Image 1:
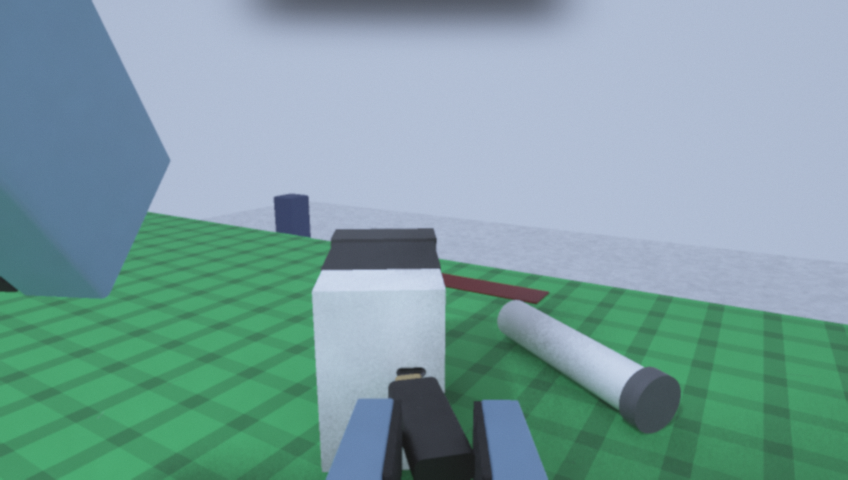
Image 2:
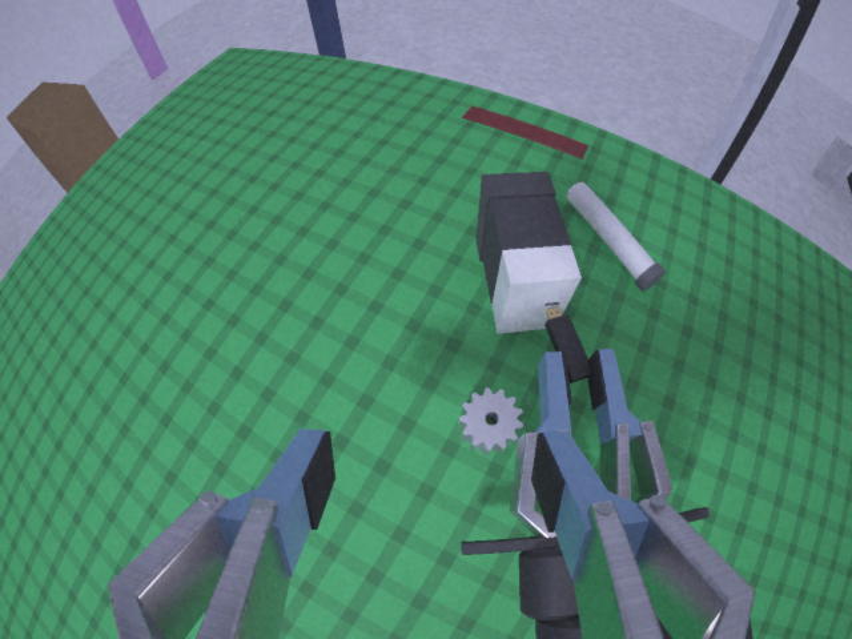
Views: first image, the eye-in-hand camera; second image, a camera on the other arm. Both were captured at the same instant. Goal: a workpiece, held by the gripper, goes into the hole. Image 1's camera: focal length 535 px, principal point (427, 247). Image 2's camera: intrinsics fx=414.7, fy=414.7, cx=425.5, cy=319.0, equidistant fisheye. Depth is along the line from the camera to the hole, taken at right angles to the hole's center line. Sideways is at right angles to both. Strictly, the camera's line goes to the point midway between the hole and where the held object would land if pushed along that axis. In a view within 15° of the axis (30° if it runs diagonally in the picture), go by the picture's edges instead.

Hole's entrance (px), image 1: (411, 372)
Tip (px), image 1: (408, 378)
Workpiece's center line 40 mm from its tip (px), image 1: (441, 459)
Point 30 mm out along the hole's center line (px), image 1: (414, 428)
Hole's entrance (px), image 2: (552, 303)
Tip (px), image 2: (551, 308)
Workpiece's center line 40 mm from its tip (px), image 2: (578, 372)
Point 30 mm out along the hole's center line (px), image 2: (564, 352)
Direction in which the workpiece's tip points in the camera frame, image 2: [-0.26, -0.86, 0.44]
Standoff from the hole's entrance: 3 mm
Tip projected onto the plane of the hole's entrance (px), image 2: (550, 304)
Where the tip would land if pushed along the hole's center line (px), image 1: (408, 373)
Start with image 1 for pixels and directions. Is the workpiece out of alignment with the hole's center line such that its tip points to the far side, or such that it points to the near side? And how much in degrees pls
0°
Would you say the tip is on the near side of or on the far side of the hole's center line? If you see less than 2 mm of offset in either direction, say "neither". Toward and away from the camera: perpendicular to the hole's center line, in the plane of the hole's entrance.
neither
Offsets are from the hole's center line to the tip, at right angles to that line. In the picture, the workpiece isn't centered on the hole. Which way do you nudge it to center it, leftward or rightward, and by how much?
Rightward, 1 mm
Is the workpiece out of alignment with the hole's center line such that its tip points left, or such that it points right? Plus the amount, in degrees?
Left, 10°
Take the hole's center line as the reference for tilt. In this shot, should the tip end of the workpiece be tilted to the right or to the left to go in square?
It should be tilted to the right.
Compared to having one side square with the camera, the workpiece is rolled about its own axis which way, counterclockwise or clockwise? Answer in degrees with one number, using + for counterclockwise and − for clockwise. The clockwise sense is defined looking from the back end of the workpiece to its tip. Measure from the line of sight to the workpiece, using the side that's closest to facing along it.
-19
